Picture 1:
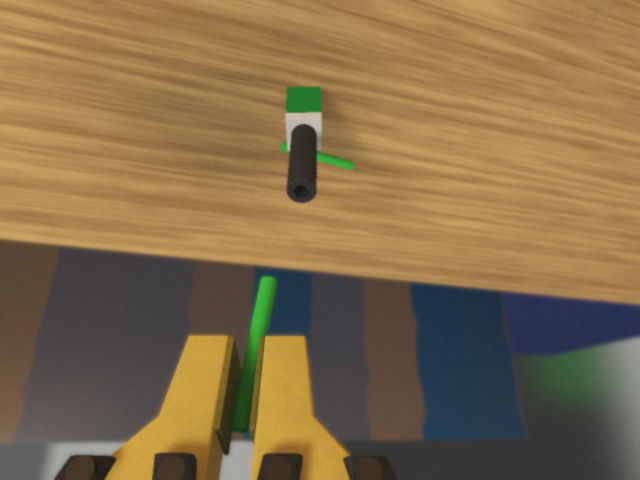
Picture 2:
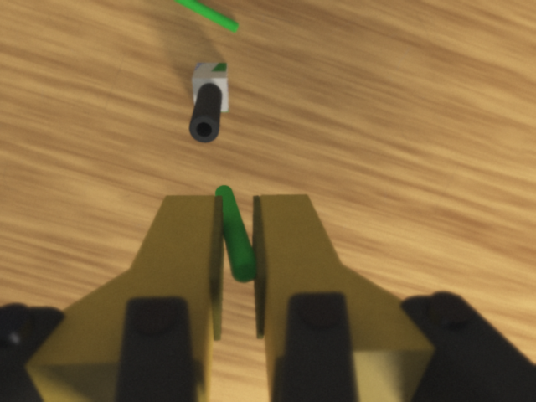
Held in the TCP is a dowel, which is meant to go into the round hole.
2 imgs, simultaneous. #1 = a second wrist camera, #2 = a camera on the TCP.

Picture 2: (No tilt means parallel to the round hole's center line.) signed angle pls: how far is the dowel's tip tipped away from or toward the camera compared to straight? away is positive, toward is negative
+14°
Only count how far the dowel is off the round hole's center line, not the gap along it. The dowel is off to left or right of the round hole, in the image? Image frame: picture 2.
Right
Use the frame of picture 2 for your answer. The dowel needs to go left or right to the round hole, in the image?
Left
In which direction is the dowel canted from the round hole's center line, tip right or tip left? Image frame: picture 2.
left
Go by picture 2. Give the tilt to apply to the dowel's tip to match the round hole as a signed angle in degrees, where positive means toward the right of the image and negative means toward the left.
+5°
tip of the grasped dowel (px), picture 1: (269, 278)
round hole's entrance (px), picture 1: (301, 191)
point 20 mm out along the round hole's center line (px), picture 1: (299, 236)
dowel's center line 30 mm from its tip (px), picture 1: (243, 402)
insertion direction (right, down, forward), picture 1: [0.00, -0.69, 0.72]
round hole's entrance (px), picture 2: (204, 129)
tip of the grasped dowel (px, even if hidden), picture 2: (223, 192)
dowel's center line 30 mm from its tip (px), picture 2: (240, 253)
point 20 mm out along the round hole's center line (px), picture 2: (198, 159)
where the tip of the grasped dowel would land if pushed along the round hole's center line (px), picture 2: (226, 130)
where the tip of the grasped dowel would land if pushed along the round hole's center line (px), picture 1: (278, 191)
